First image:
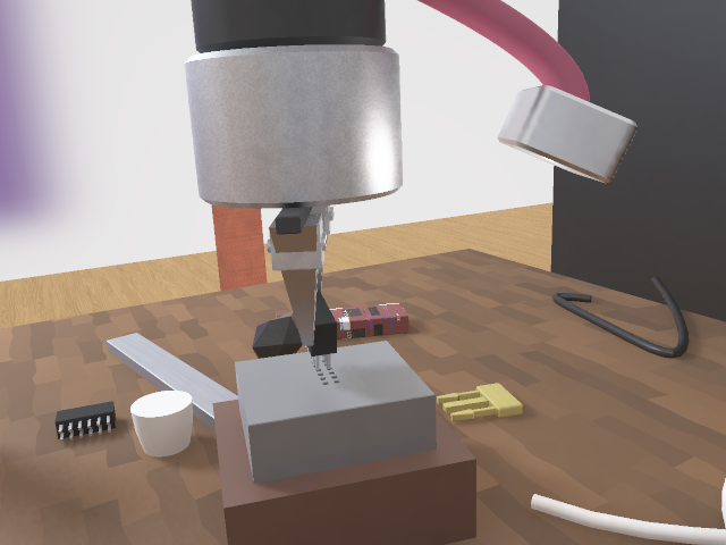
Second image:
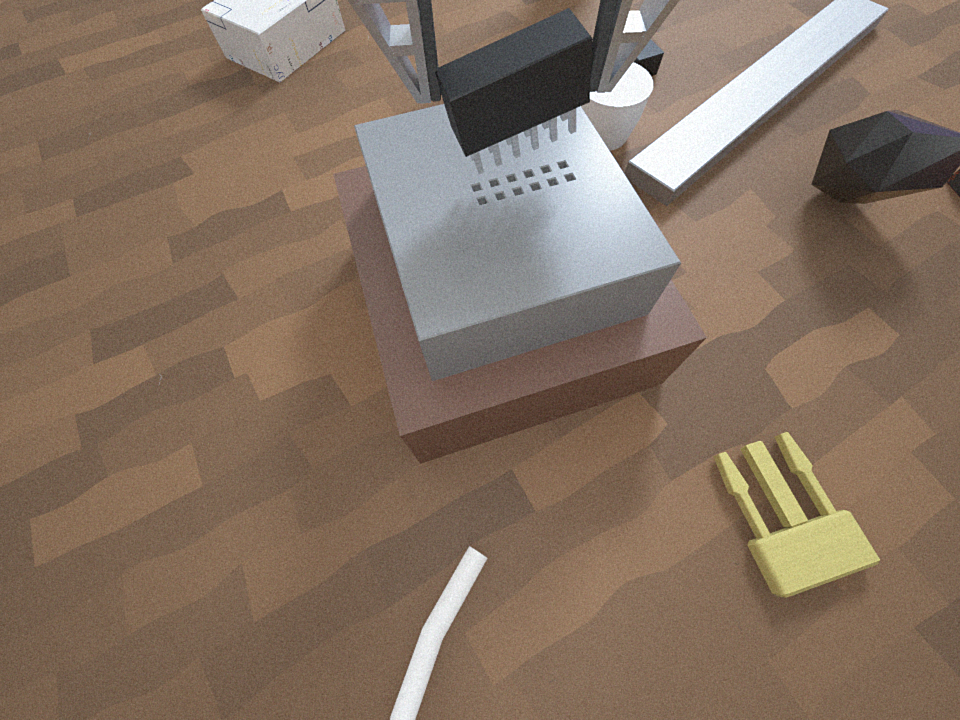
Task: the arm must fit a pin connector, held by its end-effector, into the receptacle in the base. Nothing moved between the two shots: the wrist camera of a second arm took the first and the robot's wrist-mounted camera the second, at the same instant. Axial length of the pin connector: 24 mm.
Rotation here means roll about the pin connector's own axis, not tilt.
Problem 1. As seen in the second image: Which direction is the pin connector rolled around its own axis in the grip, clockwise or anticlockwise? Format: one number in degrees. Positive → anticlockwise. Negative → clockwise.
16.7

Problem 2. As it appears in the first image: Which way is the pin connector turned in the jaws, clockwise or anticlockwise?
anticlockwise

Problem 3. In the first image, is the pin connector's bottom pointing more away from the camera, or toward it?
away

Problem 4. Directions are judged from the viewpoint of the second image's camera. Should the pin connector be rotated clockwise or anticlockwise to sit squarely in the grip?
clockwise
